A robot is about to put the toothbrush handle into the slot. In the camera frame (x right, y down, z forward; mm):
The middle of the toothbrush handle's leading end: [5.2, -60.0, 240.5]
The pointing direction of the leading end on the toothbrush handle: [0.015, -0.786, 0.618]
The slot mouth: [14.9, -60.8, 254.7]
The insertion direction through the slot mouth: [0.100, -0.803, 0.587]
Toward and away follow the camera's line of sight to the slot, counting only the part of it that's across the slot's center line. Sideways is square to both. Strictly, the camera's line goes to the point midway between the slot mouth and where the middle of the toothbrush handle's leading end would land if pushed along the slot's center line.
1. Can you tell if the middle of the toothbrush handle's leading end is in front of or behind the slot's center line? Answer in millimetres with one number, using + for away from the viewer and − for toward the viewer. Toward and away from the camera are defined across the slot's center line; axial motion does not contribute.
-10.4
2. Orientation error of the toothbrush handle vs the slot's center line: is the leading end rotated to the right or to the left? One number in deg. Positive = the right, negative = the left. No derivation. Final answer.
-4.8
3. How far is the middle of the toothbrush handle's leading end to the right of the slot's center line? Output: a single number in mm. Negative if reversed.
-9.4
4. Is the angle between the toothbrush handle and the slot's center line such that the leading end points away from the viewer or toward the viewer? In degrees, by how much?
away, 2.3 degrees
